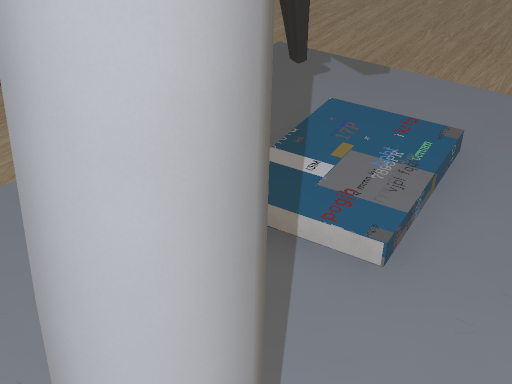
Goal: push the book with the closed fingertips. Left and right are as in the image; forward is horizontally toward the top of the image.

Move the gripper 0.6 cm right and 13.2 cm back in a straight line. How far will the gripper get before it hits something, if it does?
All the way
